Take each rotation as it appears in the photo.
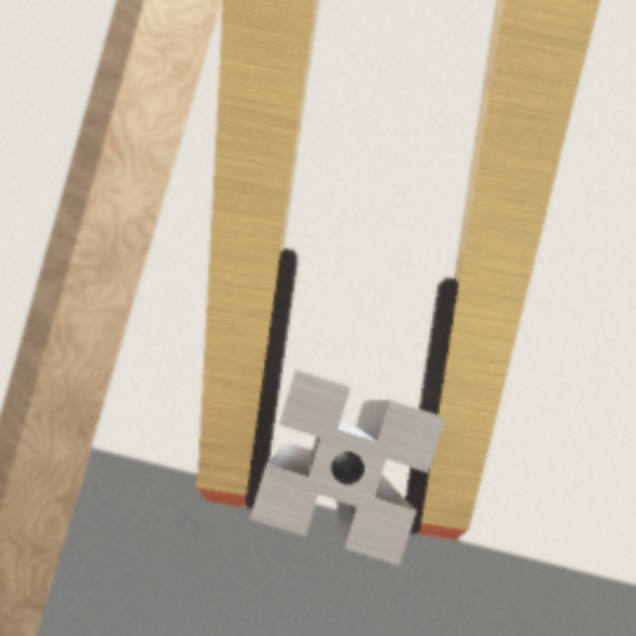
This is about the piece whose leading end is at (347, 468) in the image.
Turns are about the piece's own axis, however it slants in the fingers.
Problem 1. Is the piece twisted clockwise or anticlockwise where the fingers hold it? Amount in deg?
clockwise, 9 degrees
